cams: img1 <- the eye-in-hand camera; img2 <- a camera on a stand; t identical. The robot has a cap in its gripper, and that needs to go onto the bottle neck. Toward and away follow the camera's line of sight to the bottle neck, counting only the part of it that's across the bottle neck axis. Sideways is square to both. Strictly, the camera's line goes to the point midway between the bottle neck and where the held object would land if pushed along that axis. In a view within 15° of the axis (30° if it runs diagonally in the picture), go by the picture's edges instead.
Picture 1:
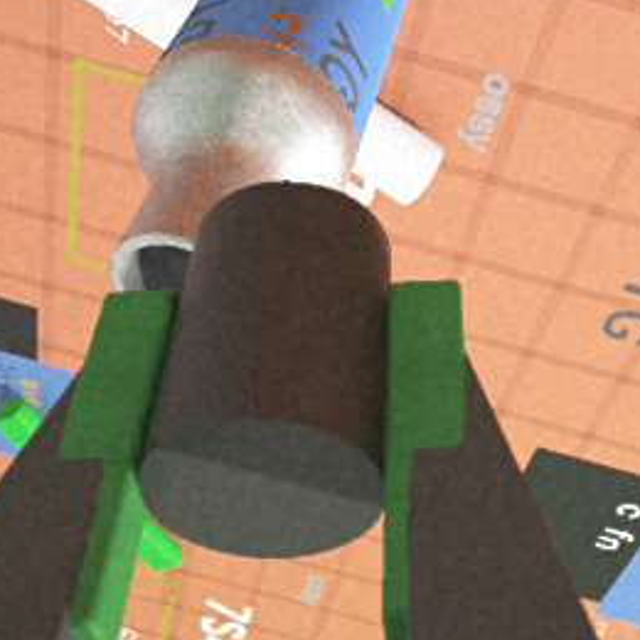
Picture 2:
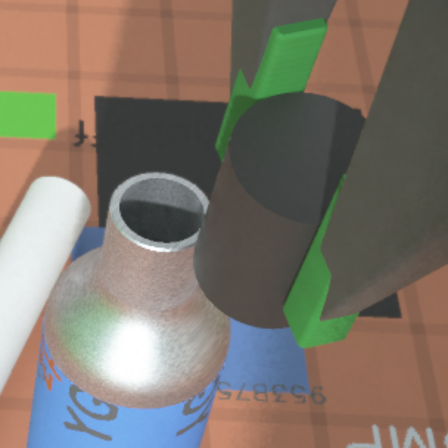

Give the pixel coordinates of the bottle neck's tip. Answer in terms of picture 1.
(174, 286)
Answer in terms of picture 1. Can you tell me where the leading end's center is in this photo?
(294, 253)
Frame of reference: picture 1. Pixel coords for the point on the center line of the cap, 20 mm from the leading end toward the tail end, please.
(276, 390)
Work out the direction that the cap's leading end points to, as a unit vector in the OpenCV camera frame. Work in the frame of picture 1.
[-0.01, -0.64, 0.77]
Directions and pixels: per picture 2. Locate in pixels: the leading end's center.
(263, 266)
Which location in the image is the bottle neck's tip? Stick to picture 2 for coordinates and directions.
(161, 209)
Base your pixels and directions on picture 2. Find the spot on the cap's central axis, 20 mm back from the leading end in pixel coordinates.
(290, 200)
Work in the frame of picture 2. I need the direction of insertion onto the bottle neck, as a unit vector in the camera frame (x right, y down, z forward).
[-0.03, 0.65, 0.76]
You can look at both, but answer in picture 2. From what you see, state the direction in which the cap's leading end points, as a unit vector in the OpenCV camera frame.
[-0.02, 0.53, 0.85]
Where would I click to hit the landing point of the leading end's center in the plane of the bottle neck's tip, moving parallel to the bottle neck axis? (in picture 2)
(259, 280)
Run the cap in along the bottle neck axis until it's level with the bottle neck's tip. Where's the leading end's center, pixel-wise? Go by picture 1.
(301, 233)
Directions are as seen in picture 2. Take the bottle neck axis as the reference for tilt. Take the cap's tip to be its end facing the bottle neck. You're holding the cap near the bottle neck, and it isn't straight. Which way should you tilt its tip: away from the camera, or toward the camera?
toward
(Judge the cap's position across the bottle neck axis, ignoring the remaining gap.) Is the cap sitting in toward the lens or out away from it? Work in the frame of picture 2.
in
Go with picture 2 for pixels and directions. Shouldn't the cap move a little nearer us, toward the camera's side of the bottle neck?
No
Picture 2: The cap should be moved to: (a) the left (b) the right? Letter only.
a
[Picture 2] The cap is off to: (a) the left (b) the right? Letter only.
b
